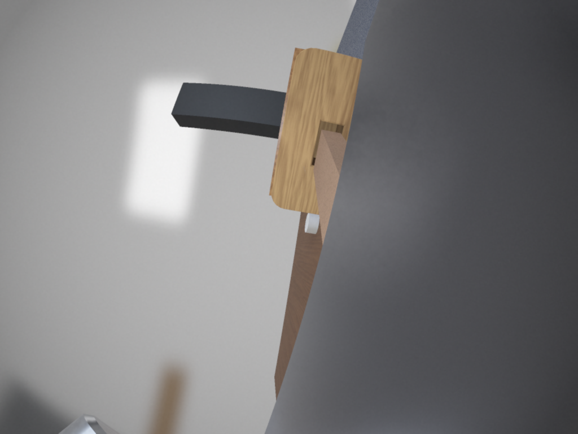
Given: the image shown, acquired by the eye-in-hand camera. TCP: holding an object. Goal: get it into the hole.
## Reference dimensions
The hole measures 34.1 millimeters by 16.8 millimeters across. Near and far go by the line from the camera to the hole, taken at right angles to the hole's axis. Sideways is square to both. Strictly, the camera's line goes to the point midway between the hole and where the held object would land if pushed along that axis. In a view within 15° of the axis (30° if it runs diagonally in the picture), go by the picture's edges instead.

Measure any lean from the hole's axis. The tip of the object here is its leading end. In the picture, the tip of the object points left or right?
right
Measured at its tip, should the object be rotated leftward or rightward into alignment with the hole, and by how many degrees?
Leftward, 3°
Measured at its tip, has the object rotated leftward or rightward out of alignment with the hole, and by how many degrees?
Rightward, 3°
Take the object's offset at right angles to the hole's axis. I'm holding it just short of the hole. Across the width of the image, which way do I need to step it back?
To the right.
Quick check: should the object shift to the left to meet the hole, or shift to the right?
It should shift to the right.
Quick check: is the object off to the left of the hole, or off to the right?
It's off to the left.
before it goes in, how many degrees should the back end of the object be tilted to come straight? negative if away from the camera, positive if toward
+2°
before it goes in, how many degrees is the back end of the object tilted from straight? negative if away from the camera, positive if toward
-2°
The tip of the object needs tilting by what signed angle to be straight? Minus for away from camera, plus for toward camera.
-2°
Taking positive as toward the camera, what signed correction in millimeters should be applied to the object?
+3.0 mm
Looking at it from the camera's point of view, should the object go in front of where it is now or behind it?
front
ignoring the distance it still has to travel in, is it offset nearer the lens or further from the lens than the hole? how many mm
further from the lens, 3.0 mm
